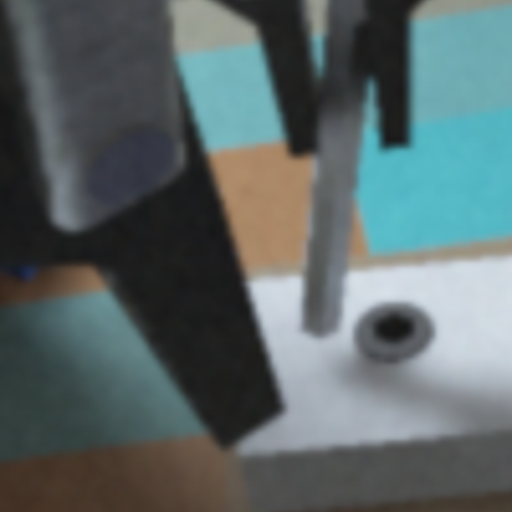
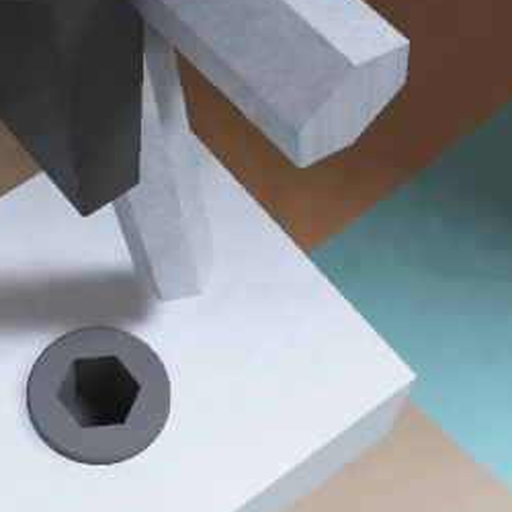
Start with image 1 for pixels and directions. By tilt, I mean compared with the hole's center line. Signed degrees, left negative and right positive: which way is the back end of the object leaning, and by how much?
+11°
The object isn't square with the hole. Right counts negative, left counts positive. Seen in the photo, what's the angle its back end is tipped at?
-11°
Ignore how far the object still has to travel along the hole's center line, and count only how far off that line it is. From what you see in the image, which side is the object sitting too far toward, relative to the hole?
The left
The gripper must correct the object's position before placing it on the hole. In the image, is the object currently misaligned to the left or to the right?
To the left
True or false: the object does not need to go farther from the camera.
False
